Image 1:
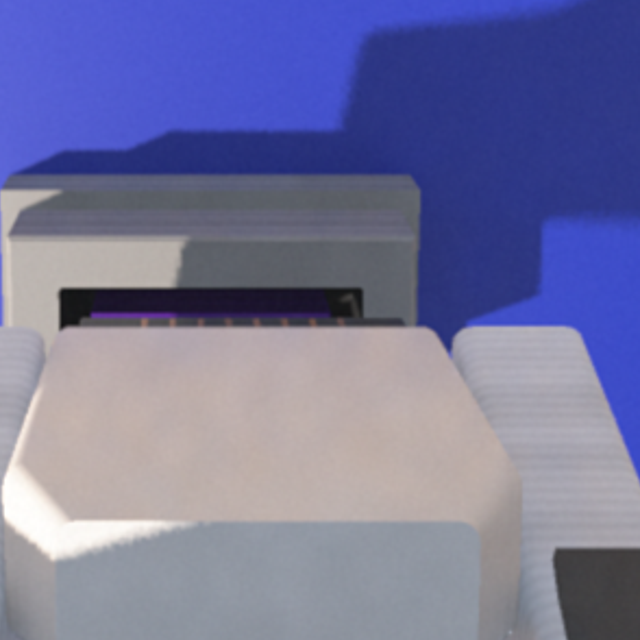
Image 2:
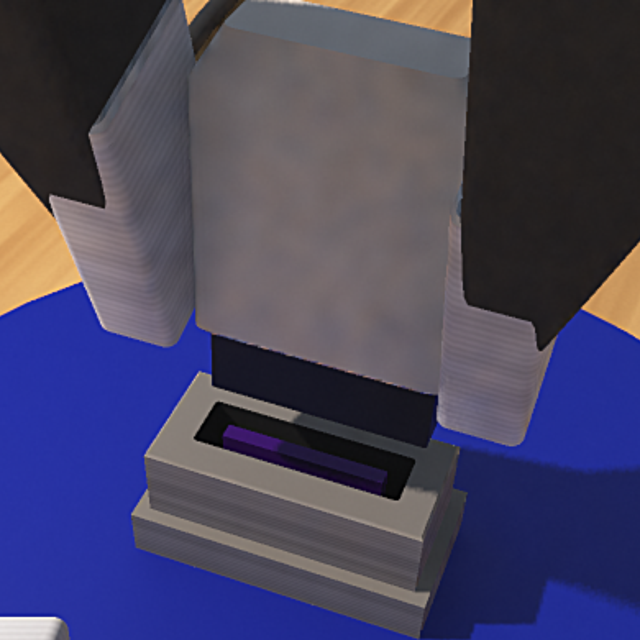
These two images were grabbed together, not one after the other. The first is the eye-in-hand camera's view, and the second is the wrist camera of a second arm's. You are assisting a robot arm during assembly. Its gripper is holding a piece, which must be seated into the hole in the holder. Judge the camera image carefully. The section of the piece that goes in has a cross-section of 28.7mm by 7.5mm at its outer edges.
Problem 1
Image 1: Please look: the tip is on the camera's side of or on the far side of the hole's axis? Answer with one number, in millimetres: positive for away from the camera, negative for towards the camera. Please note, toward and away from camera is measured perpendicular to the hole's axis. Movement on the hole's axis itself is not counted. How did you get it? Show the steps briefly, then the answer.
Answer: Image 1: tip at (241, 358), hole at (211, 327)
Image 2: tip at (326, 399), hole at (304, 449)
Let g be the gap along the axis, d the offset away from image 1's camera, and s the offset to the right in image 1
s ≈ 2.7 mm
In image 1 it looks 2.8 mm out along the axis: 0.31 g + 0.95 d - 0.03 s = 2.8
In image 2 it looks 6.4 mm out along the axis: 0.68 g - 0.71 d - 0.2 s = 6.4
Solving: g = 10.0 mm, d = -0.2 mm
=> -0.2
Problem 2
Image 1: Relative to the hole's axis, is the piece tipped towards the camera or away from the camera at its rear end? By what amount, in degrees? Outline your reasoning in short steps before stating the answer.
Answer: If it were straight, the piece would be seen about 19° from end-on
It's seen about 17° from end-on
Its rear end leans 19 - 17 = 2° towards the camera, so its tip points away from the camera
=> Towards, 2°
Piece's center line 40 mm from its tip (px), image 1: (261, 541)
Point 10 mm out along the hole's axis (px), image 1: (212, 362)
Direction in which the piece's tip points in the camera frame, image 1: [0.00, -0.14, 0.99]
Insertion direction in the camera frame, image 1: [0.00, -0.19, 0.98]
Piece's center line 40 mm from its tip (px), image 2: (349, 107)
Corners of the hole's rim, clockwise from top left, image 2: (216, 400), (416, 459), (398, 501), (192, 439)
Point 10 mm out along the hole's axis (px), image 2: (306, 396)
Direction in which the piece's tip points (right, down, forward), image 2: [-0.07, 0.69, 0.72]
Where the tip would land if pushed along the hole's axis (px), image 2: (323, 453)
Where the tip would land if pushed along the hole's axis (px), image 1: (238, 323)
